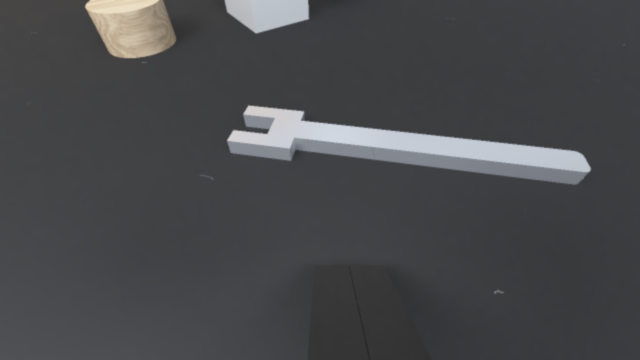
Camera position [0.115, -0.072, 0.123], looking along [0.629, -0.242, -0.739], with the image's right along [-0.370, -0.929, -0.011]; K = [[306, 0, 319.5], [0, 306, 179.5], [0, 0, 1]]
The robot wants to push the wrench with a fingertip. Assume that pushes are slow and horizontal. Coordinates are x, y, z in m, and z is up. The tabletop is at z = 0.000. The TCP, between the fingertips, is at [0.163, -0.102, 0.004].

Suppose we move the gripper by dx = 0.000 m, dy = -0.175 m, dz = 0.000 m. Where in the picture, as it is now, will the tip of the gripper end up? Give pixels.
[638, 163]

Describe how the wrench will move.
It slides along with almost no turn.
